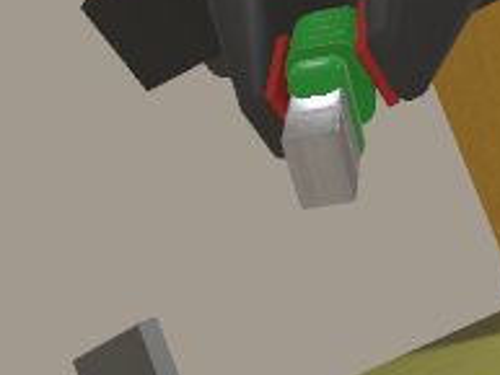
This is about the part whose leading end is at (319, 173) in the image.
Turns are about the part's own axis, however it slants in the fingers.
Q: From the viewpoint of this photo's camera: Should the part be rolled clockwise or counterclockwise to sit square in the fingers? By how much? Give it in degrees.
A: 17 deg counterclockwise
